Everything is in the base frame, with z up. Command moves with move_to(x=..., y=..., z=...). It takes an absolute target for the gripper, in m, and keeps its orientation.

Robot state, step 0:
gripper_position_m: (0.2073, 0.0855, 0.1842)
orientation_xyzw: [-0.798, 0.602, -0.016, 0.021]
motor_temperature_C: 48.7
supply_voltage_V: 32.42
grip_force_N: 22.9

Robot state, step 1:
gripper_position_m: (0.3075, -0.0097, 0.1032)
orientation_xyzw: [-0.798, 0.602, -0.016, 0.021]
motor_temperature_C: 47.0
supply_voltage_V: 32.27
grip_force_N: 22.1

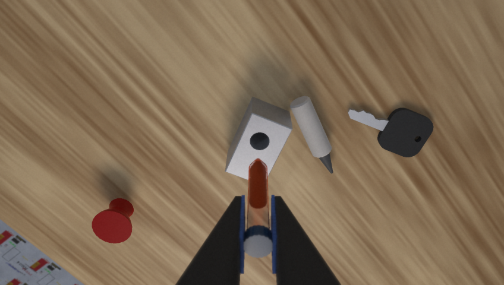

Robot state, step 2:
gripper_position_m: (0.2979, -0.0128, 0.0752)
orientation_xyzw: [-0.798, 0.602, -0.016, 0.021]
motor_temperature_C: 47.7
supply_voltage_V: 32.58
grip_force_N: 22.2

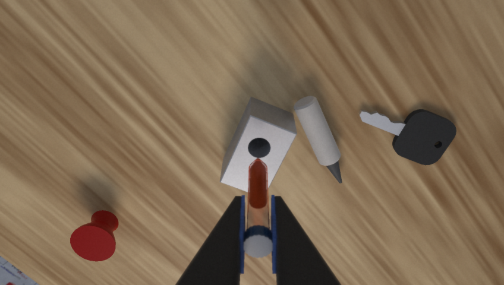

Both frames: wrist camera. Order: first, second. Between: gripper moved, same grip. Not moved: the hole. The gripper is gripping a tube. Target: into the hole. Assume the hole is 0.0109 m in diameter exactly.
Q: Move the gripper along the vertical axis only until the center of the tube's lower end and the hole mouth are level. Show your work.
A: Now at (0.2979, -0.0128, 0.0752)
Move by (0.0000, 0.0000, -0.0130)
x: 0.2979 + 0.0000 = 0.2979
y: -0.0128 + 0.0000 = -0.0128
z: 0.0752 - 0.0130 = 0.0622
So: move_to(x=0.2979, y=-0.0128, z=0.0622)

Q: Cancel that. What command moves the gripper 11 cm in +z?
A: move_to(x=0.2979, y=-0.0128, z=0.1852)

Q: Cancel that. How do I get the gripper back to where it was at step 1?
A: move_to(x=0.3075, y=-0.0097, z=0.1032)
